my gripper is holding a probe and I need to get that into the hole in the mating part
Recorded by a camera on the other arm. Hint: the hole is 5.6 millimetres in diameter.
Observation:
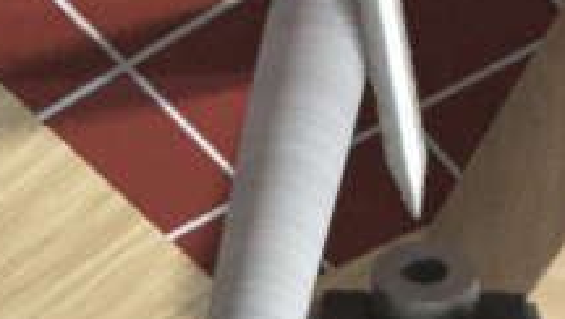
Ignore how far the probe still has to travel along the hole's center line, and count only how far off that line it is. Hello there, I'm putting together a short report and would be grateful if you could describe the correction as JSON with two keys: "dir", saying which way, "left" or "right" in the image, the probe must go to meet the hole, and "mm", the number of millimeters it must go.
{"dir": "right", "mm": 1.0}

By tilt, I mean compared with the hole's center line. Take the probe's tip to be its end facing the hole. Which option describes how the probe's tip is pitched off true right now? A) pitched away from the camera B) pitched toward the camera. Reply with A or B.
B

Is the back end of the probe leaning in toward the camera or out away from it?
away

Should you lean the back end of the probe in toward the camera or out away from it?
toward

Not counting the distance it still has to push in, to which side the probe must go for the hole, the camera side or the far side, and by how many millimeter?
To the camera side, 3.9 mm.

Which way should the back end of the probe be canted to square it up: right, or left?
It should be canted right.
